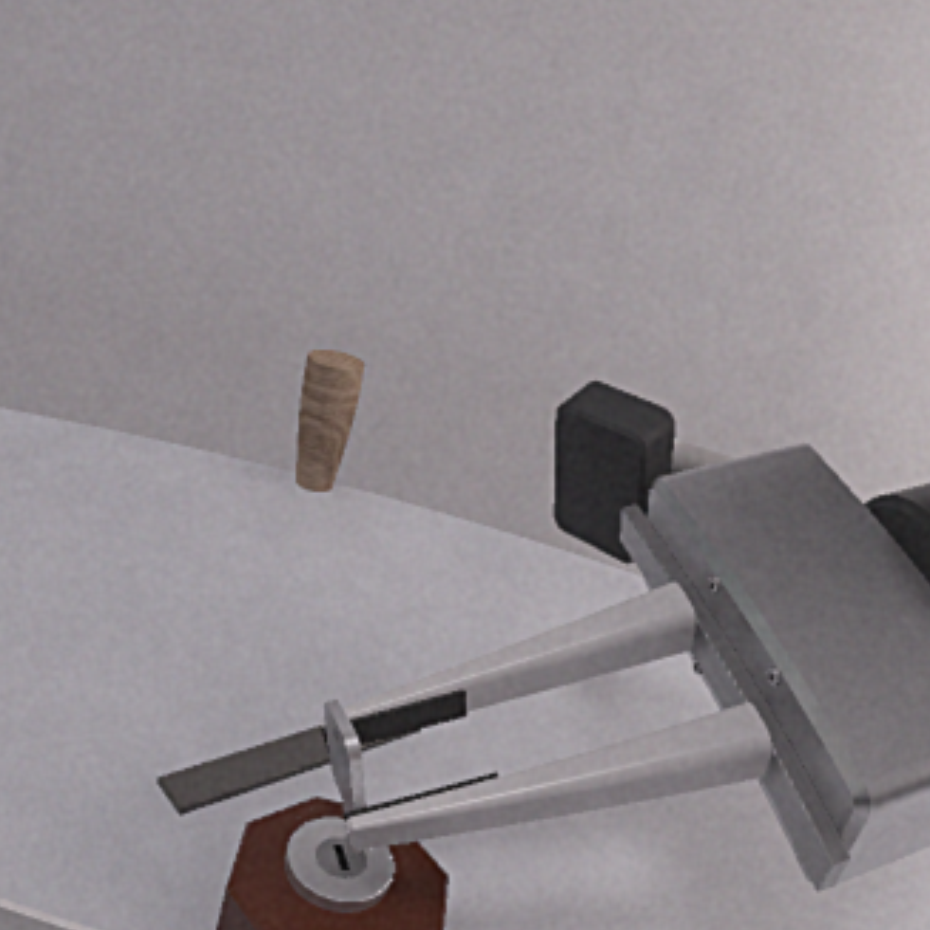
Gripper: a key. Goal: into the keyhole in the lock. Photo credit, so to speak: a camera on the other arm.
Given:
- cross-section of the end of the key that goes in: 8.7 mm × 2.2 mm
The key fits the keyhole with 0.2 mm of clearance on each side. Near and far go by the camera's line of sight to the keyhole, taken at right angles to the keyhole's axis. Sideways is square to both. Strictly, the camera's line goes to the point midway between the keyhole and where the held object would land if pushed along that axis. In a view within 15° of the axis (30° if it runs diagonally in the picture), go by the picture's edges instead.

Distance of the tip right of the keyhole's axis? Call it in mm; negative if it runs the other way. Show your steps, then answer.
Tip at x=354, y=853, keyhole at x=341, y=857
Gap along the axis ≈ 1.6 mm
Pushed straight in, it lands at x=352, y=856
Its miss has a component of 10.3 px right
Scale that way ≈ 3.61 px/mm
Offset = 10.3 / 3.61 = 2.9 mm
=> +2.9

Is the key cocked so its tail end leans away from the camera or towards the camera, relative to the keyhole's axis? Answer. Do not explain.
Away

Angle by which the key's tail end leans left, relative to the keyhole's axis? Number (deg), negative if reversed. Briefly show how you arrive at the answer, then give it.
Tip at x=354, y=853
30 mm back along its center line: x=345, y=762
If it were straight, that would be at x=381, y=775
The difference has a component of 38.9 px left
At about 3.92 px/mm, that's 38.9 / 3.92 = 9.9 mm
Its tail end leans asin(9.9 / 30) = 19° that way, so its tip points right
=> +19

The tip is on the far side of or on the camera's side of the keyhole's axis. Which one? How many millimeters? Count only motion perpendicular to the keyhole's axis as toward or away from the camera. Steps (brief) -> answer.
Tip at x=354, y=853, keyhole at x=341, y=857
Gap along the axis ≈ 1.6 mm
Pushed straight in, it lands at x=352, y=856
Its miss has a component of 4.3 px away from the camera
Scale that way ≈ 2.68 px/mm
Offset = 4.3 / 2.68 = 1.6 mm
=> Far side, 1.6 mm
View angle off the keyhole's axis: 43°
